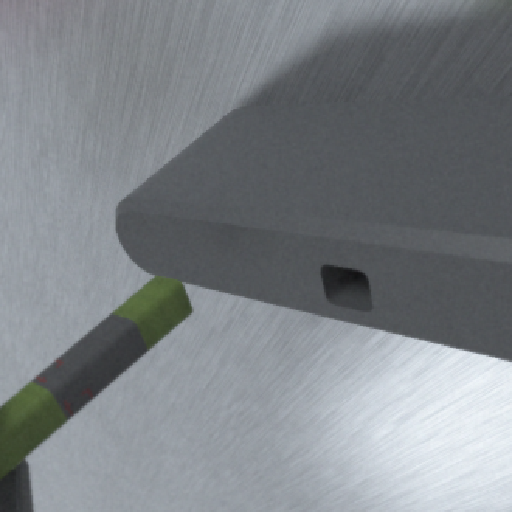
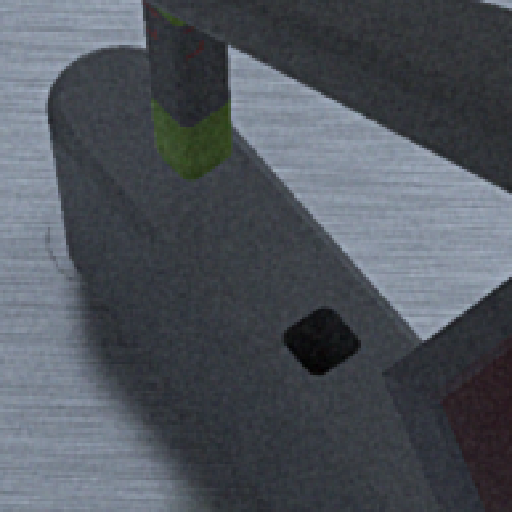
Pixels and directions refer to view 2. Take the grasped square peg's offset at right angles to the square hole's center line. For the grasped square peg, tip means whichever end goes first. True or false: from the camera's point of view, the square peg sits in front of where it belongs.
False

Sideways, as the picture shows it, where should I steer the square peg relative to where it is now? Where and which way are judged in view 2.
Further right

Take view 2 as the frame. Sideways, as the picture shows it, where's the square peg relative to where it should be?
Too far left
